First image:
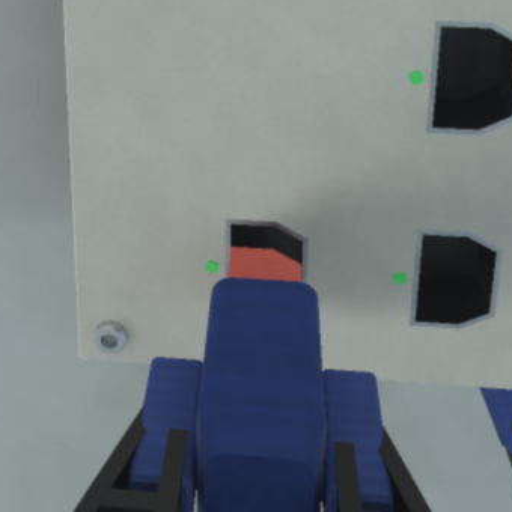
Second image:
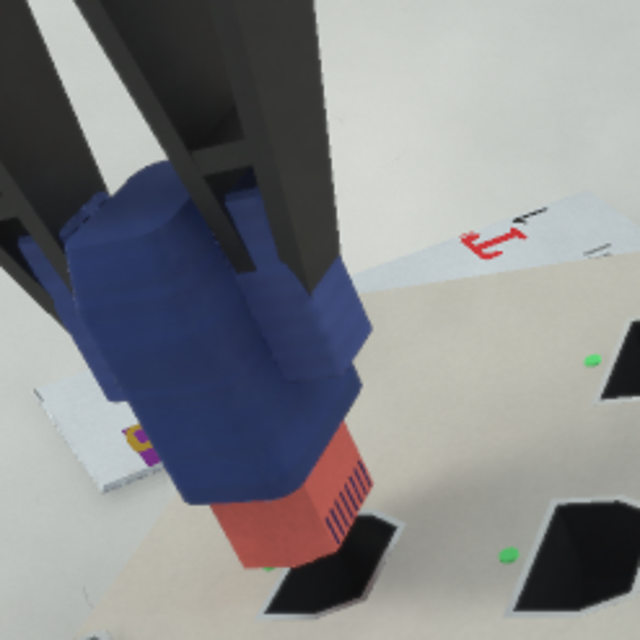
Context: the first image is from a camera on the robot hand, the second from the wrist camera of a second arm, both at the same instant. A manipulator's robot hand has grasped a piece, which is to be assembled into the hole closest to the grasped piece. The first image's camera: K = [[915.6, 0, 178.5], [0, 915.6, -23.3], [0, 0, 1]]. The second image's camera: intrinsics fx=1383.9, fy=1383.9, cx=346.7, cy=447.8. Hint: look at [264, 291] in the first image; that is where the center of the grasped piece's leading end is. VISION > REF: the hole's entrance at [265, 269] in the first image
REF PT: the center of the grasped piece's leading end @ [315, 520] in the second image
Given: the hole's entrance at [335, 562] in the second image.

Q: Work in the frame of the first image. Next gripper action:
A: It's lined up and straight, so slide it straight in.

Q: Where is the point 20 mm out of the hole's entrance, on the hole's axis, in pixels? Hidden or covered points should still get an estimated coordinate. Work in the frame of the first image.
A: [263, 360]

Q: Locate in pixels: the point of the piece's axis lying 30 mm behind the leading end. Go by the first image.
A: [260, 451]

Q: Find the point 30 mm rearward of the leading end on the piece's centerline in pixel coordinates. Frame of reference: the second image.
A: [191, 278]

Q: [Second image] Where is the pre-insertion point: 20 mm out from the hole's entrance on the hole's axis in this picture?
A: [259, 414]

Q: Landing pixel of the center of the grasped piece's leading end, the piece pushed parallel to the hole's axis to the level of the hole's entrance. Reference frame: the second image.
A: [335, 561]

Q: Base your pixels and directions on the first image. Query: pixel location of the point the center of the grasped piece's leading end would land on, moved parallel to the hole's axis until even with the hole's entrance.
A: [265, 267]
